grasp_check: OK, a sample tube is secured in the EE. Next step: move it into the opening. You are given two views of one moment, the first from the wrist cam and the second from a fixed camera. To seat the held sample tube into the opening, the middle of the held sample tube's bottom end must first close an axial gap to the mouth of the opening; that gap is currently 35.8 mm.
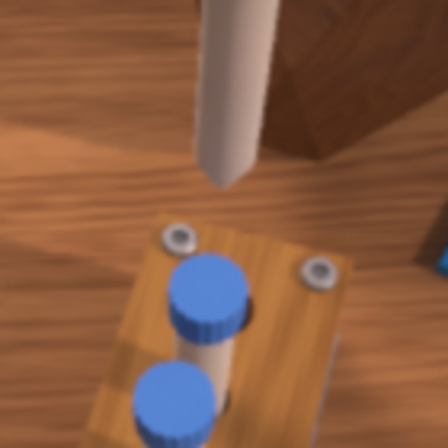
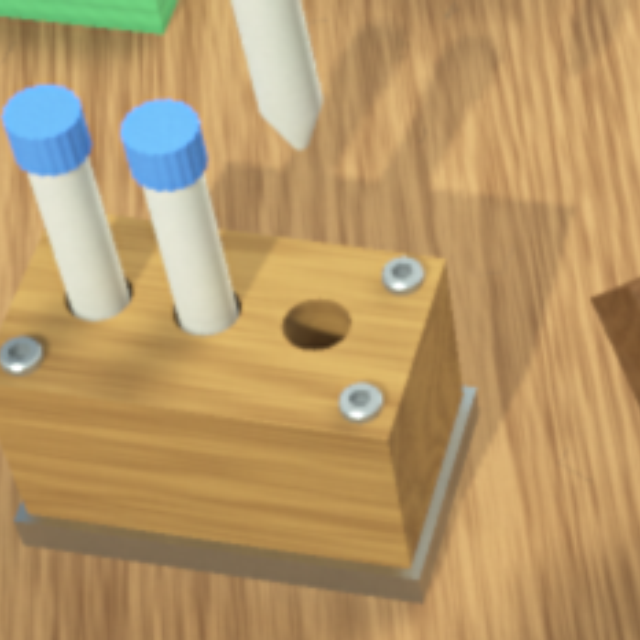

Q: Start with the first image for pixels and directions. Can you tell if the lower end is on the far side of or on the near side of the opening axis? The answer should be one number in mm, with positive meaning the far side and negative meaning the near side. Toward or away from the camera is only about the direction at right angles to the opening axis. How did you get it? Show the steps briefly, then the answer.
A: The first image: lower end at [221, 183], opening at [224, 309]
The second image: lower end at [300, 144], opening at [316, 324]
Let g be the gap along the axis, d the offset away from the first image's camera, and s the offset to the right in the first image
s ≈ -2.6 mm
In the first image it looks 18.9 mm out along the axis: 0.47 g + 0.88 d + 0.01 s = 18.9
In the second image it looks 25.5 mm out along the axis: 0.67 g - 0.18 d - 0.72 s = 25.5
Solving: g = 35.9 mm, d = 2.3 mm
So: 2.3
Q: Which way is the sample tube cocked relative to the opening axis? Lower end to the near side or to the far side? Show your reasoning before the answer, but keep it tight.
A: Lower end at [221, 183]
30 mm back along its center line: [234, 55]
If it were straight, that would be at [233, 49]
The difference has a component of 6.3 px to the near side
At about 6.14 px/mm, that's 6.3 / 6.14 = 1.0 mm
Its top leans asin(1.0 / 30) = 2° that way, so its lower end points to the far side
So: far side
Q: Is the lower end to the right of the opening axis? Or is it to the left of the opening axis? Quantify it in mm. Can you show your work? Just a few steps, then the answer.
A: Lower end at [221, 183], opening at [224, 309]
Gap along the axis ≈ 35.8 mm
Pushed straight in, it lands at [211, 295]
Its miss has a component of 14.4 px left
Scale that way ≈ 5.58 px/mm
Offset = 14.4 / 5.58 = 2.6 mm
So: 2.6 mm left
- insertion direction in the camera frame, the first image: [0.00, 0.46, 0.89]
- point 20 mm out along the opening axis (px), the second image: [298, 234]
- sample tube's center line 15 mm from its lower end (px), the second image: [281, 65]
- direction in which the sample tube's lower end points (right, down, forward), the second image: [0.04, 0.55, 0.84]
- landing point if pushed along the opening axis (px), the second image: [333, 312]
